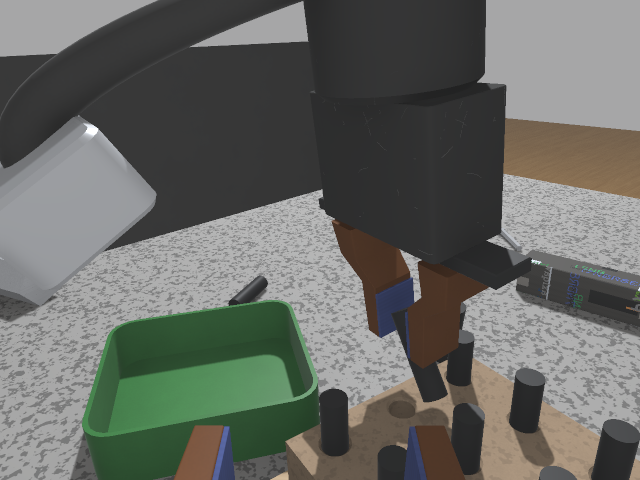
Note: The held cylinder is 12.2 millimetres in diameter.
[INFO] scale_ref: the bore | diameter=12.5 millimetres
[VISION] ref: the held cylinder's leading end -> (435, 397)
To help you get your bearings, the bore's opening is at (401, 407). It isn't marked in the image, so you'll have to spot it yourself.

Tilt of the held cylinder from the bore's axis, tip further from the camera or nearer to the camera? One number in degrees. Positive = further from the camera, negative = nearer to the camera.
-26

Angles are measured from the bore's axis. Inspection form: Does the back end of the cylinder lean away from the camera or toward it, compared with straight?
The back end leans 26° away from the camera.

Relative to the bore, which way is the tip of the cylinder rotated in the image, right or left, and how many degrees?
Right, 23 degrees

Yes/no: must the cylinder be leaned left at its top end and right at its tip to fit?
no

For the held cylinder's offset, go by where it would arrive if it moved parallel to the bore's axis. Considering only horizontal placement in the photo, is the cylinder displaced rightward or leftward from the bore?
It's displaced rightward.

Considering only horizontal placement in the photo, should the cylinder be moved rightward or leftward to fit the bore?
It should be moved leftward.

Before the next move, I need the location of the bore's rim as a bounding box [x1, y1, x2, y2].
[388, 398, 415, 416]

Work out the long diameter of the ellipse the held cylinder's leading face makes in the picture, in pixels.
26 px

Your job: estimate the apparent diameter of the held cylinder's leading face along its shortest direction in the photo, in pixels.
6 px

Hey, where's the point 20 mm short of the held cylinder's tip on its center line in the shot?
(420, 356)

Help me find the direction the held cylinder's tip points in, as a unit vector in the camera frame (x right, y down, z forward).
[0.33, 0.93, -0.14]

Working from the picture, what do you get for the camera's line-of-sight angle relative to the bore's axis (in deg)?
49°

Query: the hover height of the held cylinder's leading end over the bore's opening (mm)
7.6 mm

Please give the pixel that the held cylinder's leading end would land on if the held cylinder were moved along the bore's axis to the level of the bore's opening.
(434, 410)
